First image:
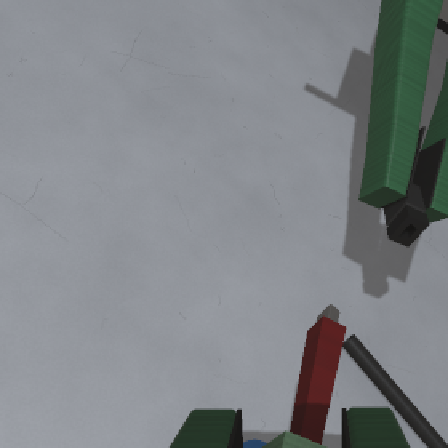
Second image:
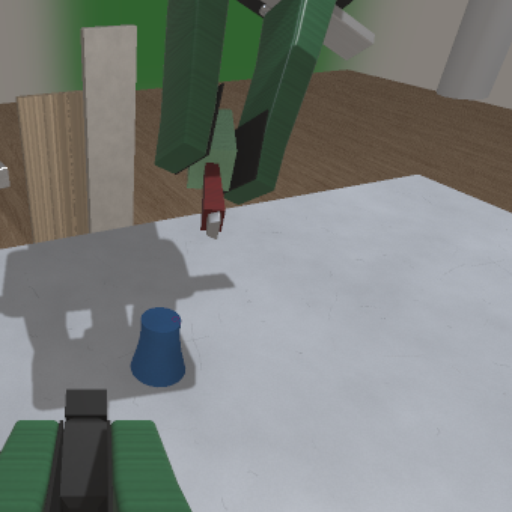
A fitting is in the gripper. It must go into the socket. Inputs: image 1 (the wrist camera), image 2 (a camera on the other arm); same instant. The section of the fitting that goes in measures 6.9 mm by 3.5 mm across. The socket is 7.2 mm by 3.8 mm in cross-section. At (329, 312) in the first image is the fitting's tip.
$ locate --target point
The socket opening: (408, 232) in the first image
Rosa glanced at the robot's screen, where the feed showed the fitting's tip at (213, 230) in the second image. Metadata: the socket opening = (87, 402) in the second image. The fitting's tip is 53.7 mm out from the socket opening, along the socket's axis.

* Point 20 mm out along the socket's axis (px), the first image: (417, 272)
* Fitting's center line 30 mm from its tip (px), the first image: (307, 427)
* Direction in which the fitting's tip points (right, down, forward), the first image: [0.16, -0.73, 0.67]
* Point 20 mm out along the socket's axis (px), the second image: (88, 331)
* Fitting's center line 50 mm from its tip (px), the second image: (210, 151)
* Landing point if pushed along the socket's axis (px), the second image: (249, 393)
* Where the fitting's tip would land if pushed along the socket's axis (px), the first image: (324, 182)
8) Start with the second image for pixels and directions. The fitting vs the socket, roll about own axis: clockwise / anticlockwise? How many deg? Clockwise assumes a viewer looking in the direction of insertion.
Clockwise, 1 degree
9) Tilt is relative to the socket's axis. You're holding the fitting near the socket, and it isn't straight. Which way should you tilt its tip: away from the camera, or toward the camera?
away
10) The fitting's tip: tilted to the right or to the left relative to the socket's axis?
Left
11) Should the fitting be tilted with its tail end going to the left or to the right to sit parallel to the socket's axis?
Left
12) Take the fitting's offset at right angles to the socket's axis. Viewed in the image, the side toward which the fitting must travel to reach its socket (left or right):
Left
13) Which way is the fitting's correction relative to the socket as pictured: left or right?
Left
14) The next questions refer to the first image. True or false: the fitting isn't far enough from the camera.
True
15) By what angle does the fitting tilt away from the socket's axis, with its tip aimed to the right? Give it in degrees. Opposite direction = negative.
+10
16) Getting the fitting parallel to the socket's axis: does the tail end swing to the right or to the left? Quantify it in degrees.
Right, 10 degrees
